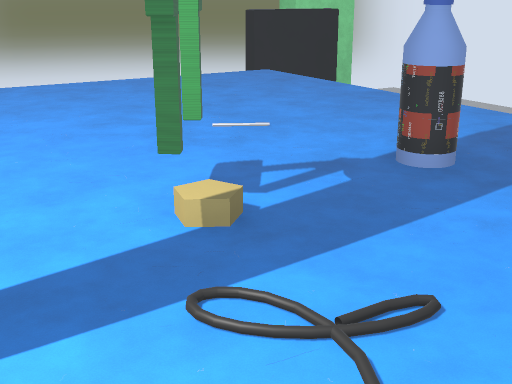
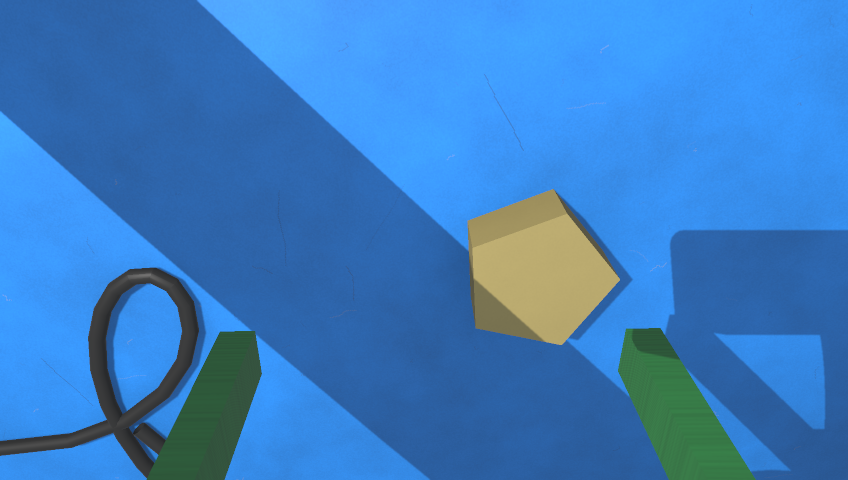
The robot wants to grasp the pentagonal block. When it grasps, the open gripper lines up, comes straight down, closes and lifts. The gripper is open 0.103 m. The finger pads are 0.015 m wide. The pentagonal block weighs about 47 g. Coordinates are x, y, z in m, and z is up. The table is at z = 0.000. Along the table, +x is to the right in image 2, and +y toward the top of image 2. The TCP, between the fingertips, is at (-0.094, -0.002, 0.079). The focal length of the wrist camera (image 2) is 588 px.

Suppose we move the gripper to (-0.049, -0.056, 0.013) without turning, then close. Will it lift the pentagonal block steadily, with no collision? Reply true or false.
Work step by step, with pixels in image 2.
Open fingertips: (415, 356) and (655, 354)
Their height above the table: 0.013 m
Way in: clear.
Between the pads: nothing. They close 0.006 m to the side of it.
Answer: false

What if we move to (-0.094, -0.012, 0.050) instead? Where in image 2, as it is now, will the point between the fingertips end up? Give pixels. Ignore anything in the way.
(434, 320)

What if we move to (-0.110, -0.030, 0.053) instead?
(387, 369)
